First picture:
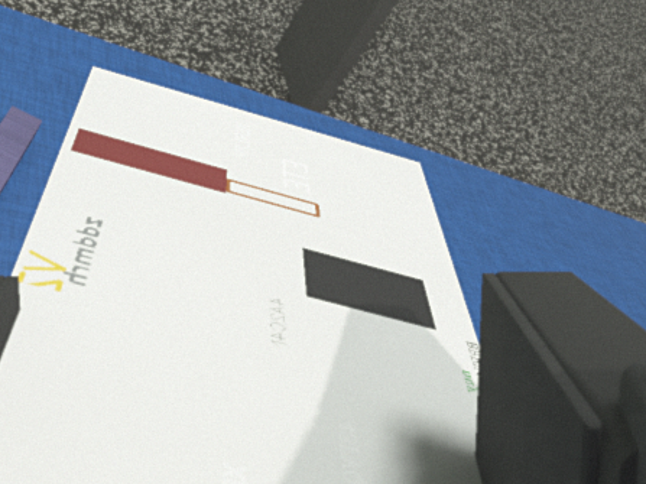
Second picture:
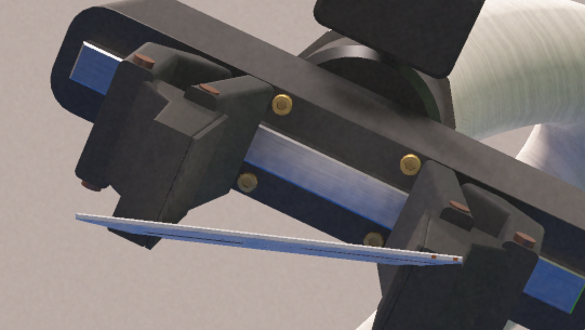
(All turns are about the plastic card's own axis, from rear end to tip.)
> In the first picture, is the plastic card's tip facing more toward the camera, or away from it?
Away
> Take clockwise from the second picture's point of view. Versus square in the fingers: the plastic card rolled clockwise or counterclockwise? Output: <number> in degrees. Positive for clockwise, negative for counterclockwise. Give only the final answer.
-19
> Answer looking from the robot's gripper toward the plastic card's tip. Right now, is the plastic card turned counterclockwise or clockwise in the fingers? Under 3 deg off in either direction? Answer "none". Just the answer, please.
Clockwise
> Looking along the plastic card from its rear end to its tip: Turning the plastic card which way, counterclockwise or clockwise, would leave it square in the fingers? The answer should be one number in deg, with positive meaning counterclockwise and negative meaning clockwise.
19
